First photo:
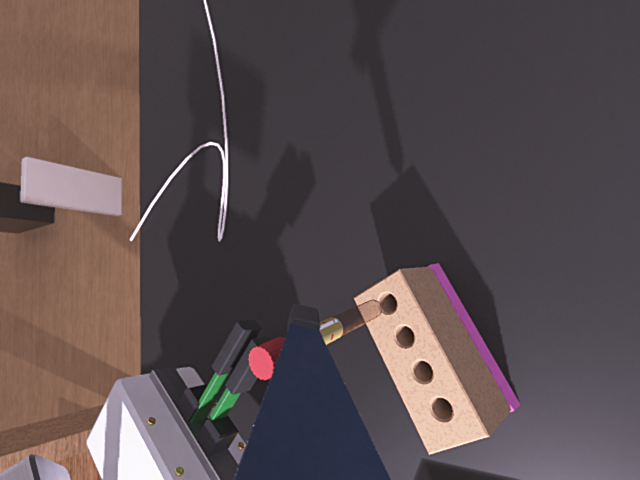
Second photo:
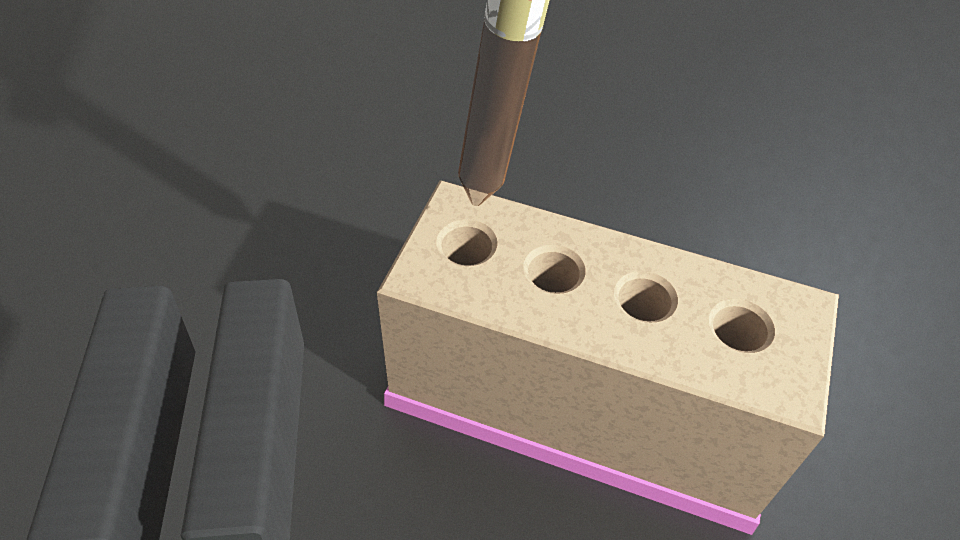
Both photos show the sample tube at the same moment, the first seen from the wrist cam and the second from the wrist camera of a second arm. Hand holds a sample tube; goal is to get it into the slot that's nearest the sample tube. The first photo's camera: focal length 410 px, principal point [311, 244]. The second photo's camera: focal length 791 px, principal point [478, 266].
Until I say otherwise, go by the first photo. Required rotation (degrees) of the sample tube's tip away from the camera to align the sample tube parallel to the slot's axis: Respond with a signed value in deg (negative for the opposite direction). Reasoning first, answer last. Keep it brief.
Tip at [381, 304]
50 mm back along its center line: [326, 331]
If it were straight, that would be at [321, 317]
The difference has a component of 1.2 px towards the camera
At about 1.88 px/mm, that's 1.2 / 1.88 = 0.6 mm
Its back end leans asin(0.6 / 50) = 1° that way, so its tip points away from the camera
So: -1
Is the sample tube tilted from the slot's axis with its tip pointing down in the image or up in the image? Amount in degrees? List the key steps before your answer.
Tip at [381, 304]
50 mm back along its center line: [326, 331]
If it were straight, that would be at [321, 317]
The difference has a component of 14.9 px down in the image
At about 2.44 px/mm, that's 14.9 / 2.44 = 6.1 mm
Its back end leans asin(6.1 / 50) = 7° that way, so its tip points up in the image
So: 7 degrees up
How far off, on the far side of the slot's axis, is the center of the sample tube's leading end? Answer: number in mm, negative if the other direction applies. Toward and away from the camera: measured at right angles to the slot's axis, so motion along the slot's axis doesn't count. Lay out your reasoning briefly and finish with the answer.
The first photo: tip at [381, 304], slot at [387, 303]
The second photo: tip at [476, 201], slot at [466, 242]
Let g be the gap along the axis, d the offset away from the first photo's camera, and s the offset downward in the first photo
s ≈ 0.3 mm
In the first photo it looks 3.1 mm out along the axis: 0.49 g + 0.87 d = 3.1
In the second photo it looks 8.2 mm out along the axis: 0.64 g - 0.62 d - 0.45 s = 8.2
Solving: g = 10.7 mm, d = -2.4 mm
So: -2.4
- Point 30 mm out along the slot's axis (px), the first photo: [356, 309]
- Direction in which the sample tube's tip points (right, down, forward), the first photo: [0.59, -0.10, 0.80]
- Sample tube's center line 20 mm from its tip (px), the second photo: [490, 131]
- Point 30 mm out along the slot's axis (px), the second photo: [469, 135]
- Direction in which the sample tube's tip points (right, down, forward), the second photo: [-0.13, 0.56, 0.82]
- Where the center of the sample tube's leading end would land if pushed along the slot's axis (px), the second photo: [474, 236]
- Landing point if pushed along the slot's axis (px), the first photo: [391, 302]
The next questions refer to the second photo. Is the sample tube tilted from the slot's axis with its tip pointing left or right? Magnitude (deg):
6 degrees left
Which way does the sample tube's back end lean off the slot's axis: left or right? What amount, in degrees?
6 degrees right
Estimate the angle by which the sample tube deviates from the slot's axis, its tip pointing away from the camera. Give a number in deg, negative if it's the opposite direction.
3
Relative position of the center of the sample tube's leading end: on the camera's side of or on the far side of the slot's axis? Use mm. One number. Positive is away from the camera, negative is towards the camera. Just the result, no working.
1.8
